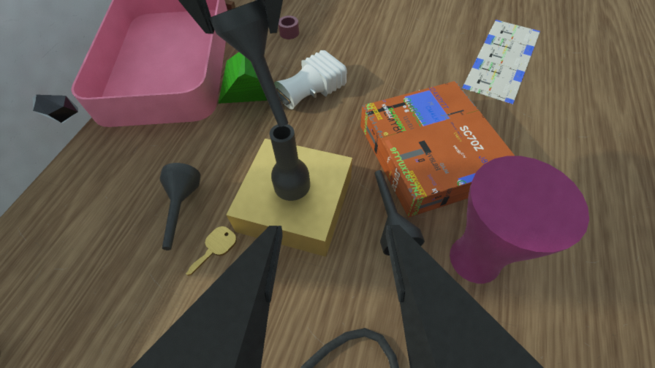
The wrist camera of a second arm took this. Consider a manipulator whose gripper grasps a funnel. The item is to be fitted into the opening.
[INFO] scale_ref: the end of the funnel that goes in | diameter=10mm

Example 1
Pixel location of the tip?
[283, 124]
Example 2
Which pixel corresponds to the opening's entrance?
[281, 132]
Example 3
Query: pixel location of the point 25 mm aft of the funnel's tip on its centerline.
[270, 92]
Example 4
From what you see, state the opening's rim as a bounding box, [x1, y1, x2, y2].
[273, 126, 290, 139]
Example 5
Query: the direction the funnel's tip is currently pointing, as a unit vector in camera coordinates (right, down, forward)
[0.30, 0.81, 0.50]
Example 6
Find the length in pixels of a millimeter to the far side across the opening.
1.0
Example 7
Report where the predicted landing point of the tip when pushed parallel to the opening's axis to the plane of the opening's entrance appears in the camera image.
[284, 129]
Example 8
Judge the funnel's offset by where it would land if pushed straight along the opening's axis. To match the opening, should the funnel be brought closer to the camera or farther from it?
Closer
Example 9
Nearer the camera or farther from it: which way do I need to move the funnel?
Nearer the camera.
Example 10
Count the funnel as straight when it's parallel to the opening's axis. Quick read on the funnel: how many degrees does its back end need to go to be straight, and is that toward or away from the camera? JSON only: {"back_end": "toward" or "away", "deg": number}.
{"back_end": "toward", "deg": 28}
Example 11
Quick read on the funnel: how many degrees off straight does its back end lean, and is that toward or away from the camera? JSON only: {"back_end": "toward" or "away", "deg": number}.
{"back_end": "away", "deg": 28}
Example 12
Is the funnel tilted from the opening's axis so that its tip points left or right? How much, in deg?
11 degrees right
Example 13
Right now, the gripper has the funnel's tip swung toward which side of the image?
Right
